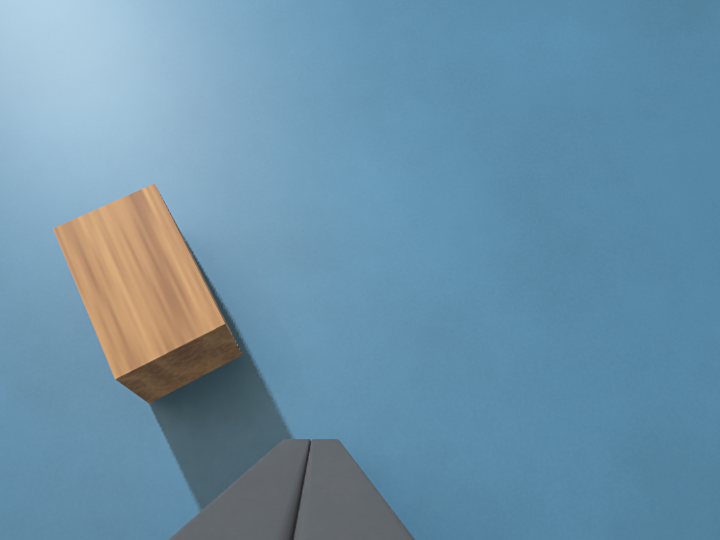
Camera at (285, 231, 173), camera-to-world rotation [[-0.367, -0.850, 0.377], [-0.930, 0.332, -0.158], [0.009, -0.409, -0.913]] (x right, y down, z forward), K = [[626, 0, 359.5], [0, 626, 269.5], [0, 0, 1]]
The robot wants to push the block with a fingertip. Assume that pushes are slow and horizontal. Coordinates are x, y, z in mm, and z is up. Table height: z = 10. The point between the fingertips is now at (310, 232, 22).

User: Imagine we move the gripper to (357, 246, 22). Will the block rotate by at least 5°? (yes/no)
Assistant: yes

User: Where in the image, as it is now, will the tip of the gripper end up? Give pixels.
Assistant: (198, 295)

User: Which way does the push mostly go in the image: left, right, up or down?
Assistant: up

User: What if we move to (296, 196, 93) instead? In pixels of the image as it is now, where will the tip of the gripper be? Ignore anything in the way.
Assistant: (567, 359)

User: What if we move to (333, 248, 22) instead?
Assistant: (217, 382)

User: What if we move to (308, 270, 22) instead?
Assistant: (153, 520)

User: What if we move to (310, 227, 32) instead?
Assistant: (328, 431)

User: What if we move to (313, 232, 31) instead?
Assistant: (303, 425)
